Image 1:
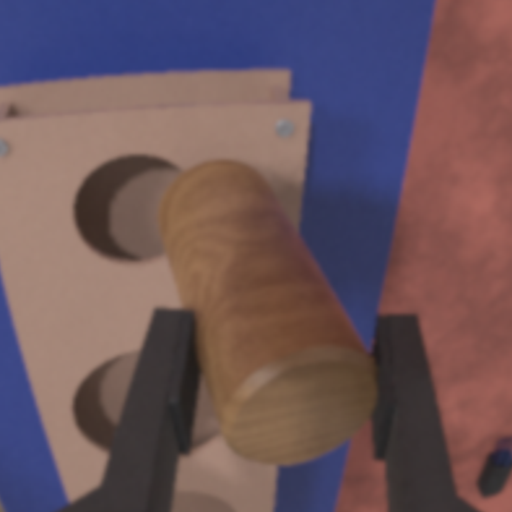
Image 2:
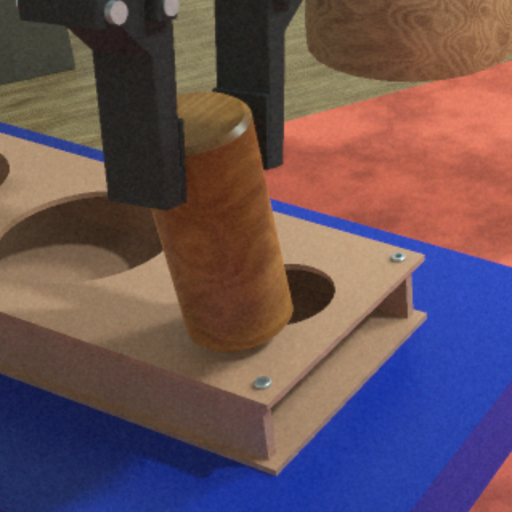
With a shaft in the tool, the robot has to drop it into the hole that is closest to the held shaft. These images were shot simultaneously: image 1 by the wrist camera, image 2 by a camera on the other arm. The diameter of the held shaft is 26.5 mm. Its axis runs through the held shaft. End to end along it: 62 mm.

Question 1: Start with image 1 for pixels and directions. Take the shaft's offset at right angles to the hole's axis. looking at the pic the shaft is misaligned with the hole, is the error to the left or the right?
to the right

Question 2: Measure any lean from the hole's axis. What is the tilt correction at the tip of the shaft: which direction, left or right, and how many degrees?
Right, 6°

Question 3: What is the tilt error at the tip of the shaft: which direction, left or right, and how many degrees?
Left, 6°

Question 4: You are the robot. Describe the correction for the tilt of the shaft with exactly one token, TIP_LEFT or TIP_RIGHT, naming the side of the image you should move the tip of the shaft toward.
TIP_RIGHT
